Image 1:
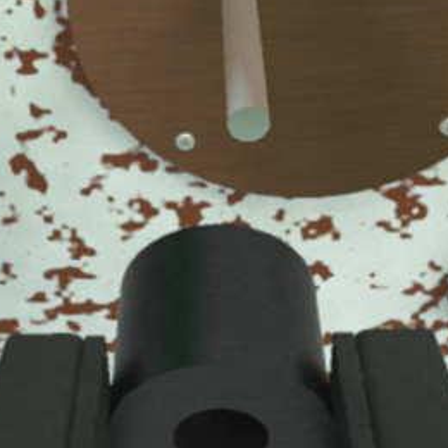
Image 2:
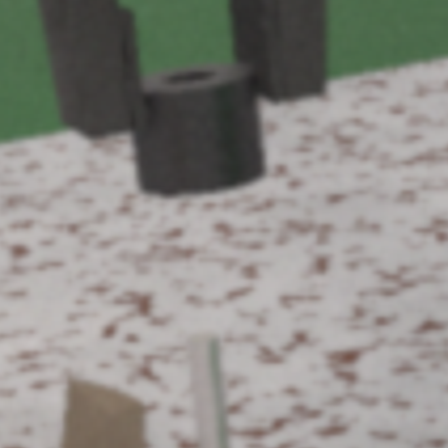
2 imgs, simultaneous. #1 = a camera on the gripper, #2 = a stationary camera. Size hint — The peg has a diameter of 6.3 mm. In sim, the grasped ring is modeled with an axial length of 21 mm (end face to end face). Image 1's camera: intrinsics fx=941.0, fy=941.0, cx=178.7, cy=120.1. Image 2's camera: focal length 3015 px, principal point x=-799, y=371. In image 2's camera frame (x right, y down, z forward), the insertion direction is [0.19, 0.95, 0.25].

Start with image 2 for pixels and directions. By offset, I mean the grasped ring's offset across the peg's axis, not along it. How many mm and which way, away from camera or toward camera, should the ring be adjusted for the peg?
7.0 mm toward the camera.
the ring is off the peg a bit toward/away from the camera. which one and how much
away, 7.0 mm
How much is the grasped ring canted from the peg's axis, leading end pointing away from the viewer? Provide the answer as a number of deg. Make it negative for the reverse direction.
-1.9
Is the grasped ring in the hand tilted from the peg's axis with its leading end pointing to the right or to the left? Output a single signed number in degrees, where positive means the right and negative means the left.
0.6
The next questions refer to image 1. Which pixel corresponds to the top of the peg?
x=248, y=124
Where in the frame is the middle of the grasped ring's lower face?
x=217, y=294
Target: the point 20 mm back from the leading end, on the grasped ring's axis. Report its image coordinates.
x=220, y=428
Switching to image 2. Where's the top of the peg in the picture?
x=202, y=337
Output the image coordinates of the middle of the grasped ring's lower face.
x=202, y=182
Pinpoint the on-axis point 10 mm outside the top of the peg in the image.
x=197, y=288
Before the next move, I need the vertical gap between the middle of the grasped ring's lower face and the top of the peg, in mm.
29.7 mm
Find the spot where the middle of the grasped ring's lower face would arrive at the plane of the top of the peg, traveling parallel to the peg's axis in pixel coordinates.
x=218, y=325
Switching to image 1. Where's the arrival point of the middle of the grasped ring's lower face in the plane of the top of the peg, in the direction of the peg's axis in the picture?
x=214, y=155
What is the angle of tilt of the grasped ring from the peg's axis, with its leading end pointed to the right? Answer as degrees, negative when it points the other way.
0.0
